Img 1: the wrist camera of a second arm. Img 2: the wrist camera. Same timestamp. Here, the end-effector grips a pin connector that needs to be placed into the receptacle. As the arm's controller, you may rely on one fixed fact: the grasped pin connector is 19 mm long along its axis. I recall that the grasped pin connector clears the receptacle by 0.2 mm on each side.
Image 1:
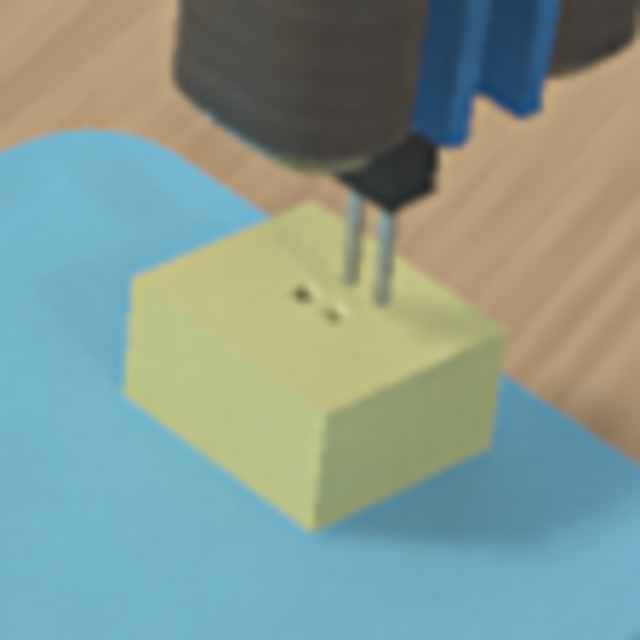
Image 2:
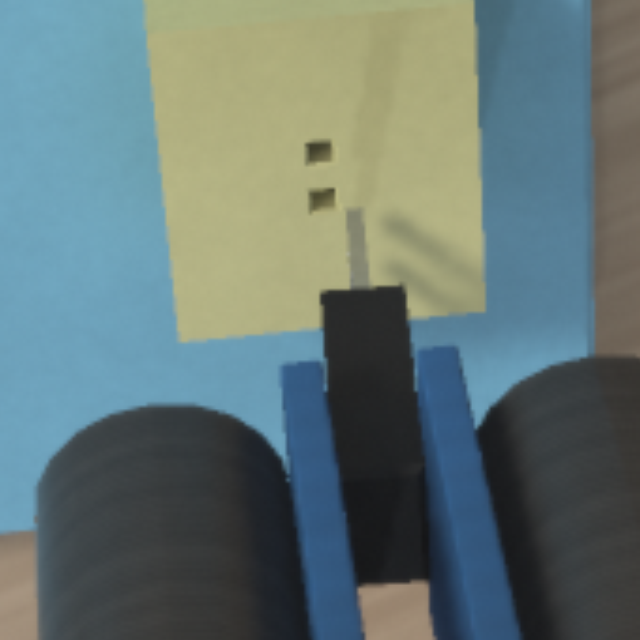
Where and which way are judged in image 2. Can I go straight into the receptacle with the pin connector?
Not yet. Swing the pin connector's tail end 2 degrees to the right, pivoting on its tip. Shift the pin connector 1.1 mm to the left and 2.4 mm nearer to the camera. Then slide it straight in.
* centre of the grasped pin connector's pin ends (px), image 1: (365, 293)
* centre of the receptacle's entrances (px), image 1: (319, 303)
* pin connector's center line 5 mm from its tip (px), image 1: (371, 220)
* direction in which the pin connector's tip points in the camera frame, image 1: [0.01, 0.74, 0.68]
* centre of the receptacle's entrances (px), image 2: (322, 177)
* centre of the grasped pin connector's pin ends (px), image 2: (355, 238)
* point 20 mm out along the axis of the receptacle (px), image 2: (365, 470)
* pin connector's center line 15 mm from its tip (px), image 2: (376, 458)
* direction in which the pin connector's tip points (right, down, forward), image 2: [-0.08, -0.54, 0.84]
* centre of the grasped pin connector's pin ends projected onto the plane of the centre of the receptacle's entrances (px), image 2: (352, 218)
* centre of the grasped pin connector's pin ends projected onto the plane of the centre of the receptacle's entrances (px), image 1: (362, 315)
